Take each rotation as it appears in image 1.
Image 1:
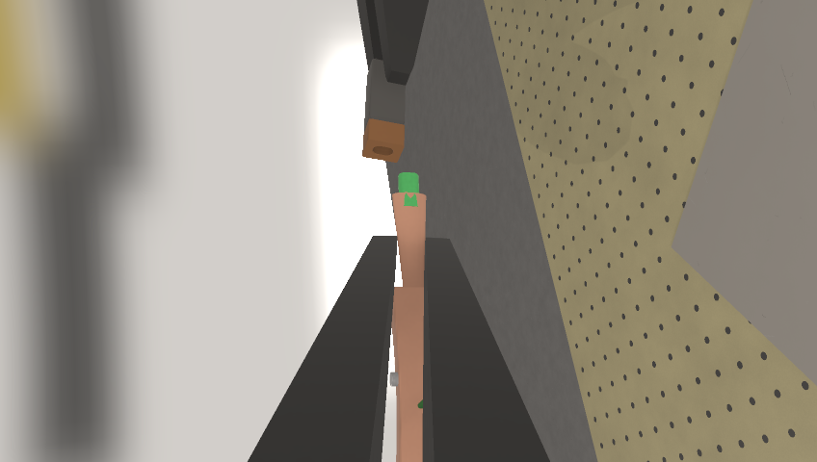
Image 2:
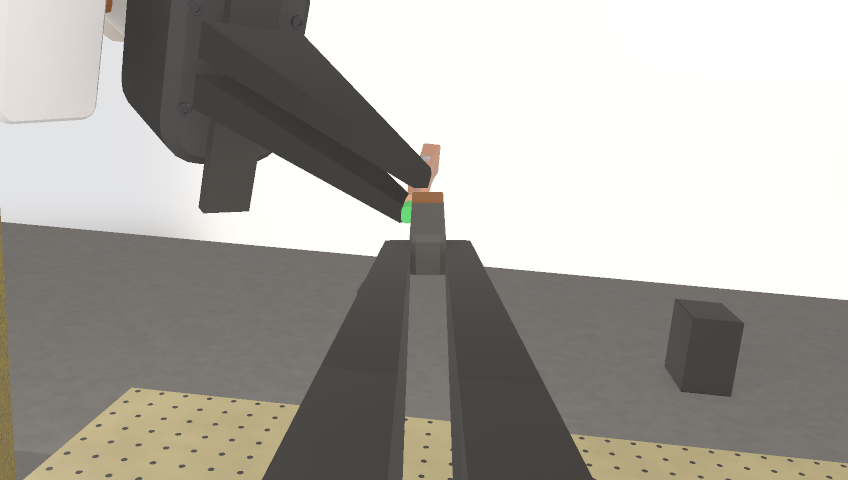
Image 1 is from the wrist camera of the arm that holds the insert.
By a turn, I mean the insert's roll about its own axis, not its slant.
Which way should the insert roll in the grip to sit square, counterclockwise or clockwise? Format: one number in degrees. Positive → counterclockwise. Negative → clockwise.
10
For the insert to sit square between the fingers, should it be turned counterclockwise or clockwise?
Counterclockwise
